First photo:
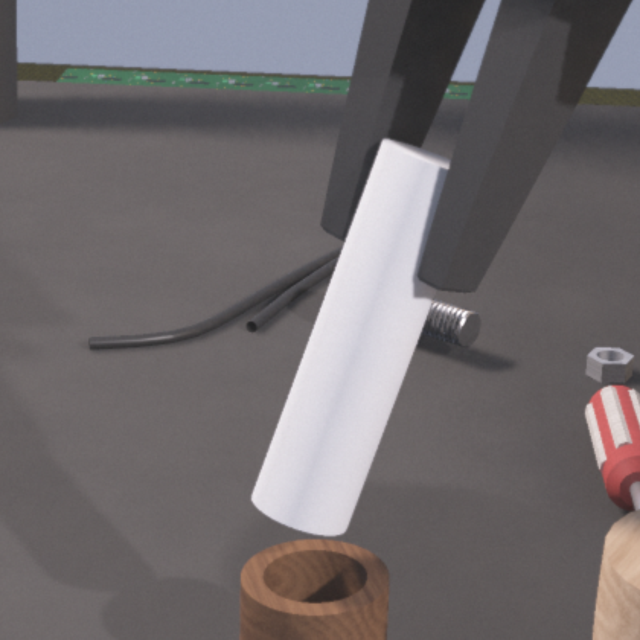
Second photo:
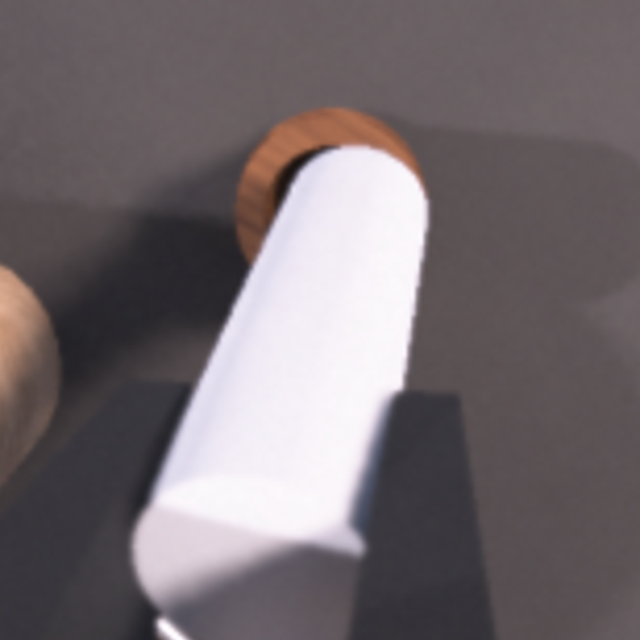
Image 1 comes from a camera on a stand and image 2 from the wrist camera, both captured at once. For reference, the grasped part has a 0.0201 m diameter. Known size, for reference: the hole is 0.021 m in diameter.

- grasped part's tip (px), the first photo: (299, 512)
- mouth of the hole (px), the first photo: (315, 575)
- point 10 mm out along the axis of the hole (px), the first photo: (316, 531)
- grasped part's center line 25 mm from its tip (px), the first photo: (342, 398)
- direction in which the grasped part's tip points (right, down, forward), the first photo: [-0.35, 0.93, 0.11]
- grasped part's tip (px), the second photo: (357, 213)
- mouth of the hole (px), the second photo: (330, 213)
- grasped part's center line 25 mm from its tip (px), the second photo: (333, 291)
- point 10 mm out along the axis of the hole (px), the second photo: (329, 218)
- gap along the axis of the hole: 1.3 cm
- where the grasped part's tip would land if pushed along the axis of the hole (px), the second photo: (356, 207)
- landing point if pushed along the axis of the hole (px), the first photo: (297, 570)
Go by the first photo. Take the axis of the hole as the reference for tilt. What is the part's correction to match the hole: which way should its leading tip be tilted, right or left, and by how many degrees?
Right, 18 degrees
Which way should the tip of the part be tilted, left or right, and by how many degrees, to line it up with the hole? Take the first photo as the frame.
Right, 18 degrees
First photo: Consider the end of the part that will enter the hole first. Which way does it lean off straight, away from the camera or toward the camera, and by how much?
Toward the camera, 8°
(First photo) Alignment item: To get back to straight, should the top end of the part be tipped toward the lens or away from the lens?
The top end should be tipped 8° toward the lens.
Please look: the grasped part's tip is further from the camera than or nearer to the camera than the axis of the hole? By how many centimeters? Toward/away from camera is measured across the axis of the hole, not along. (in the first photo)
0.2 cm further
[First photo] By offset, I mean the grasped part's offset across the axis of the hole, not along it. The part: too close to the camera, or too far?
Too far
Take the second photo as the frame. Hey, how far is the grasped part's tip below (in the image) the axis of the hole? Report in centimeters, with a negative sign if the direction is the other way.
-0.1
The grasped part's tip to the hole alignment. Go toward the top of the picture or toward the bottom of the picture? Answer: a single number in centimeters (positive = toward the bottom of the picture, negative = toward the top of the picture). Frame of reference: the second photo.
0.1
